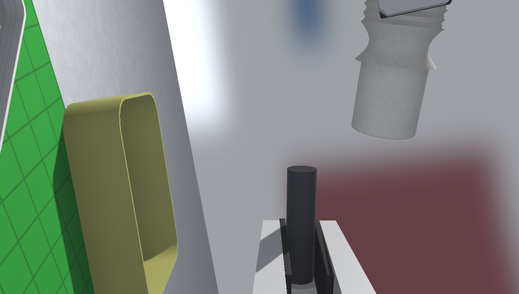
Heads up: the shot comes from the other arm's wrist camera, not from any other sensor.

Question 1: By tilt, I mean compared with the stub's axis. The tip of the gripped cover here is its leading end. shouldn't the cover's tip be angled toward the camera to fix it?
yes
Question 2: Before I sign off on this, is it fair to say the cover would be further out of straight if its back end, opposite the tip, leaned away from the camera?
No
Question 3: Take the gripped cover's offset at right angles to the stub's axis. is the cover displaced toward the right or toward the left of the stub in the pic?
toward the right
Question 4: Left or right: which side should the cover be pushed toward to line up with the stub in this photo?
left
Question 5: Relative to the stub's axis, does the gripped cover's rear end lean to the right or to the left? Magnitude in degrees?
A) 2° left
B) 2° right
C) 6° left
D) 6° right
D
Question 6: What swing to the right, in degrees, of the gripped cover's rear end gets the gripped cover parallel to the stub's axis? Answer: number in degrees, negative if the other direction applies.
-6
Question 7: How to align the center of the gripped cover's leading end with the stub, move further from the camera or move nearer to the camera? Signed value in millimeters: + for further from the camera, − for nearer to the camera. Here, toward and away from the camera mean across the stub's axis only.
2.6
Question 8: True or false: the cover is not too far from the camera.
True
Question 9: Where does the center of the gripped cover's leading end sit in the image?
(382, 130)
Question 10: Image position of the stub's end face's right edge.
(316, 169)
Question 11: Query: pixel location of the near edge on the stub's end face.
(300, 172)
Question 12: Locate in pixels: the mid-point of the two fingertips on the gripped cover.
(410, 16)
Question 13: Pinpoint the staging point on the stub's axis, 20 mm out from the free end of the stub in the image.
(303, 104)
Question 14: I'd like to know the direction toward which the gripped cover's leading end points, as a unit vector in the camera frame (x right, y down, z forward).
[-0.09, 0.95, 0.31]
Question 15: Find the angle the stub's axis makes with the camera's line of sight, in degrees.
77°
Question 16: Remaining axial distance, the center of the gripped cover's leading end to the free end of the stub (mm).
13.3 mm
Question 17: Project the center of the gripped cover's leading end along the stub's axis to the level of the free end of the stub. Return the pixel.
(380, 174)
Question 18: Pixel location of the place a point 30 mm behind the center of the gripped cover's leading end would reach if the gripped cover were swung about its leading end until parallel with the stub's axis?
(388, 24)
